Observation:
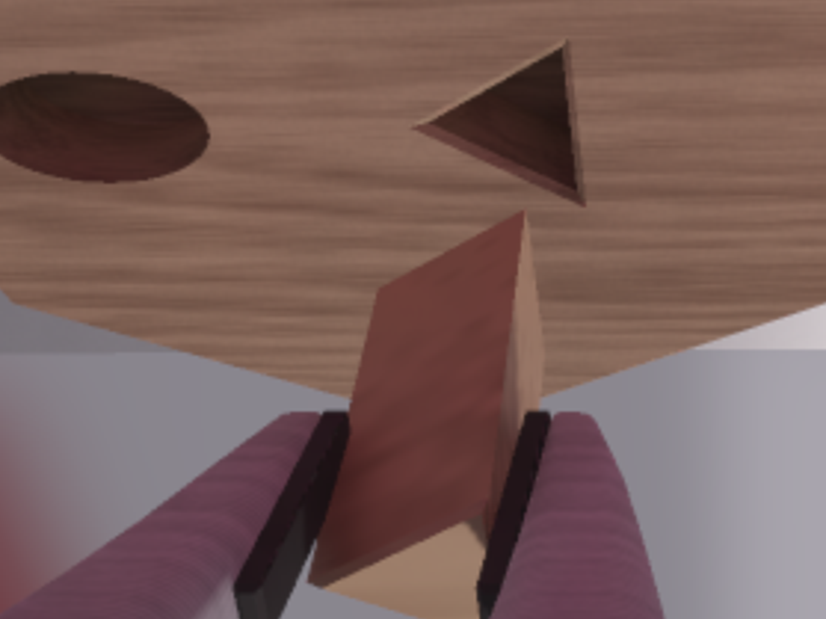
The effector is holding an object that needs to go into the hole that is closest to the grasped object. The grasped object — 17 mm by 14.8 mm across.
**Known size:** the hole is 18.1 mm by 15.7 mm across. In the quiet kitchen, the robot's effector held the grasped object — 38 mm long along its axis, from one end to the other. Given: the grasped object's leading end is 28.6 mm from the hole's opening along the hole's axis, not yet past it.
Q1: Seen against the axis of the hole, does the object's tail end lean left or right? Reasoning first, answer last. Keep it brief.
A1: Leading end at (483, 281)
30 mm back along its center line: (448, 508)
If it were straight, that would be at (430, 507)
The difference has a component of 18.2 px right
At about 12.86 px/mm, that's 18.2 / 12.86 = 1.4 mm
Its tail end leans asin(1.4 / 30) = 3° that way, so its leading end points left
Final answer: right
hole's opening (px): (521, 126)
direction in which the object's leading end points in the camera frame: [-0.05, -0.66, 0.75]
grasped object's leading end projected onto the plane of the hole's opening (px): (521, 124)
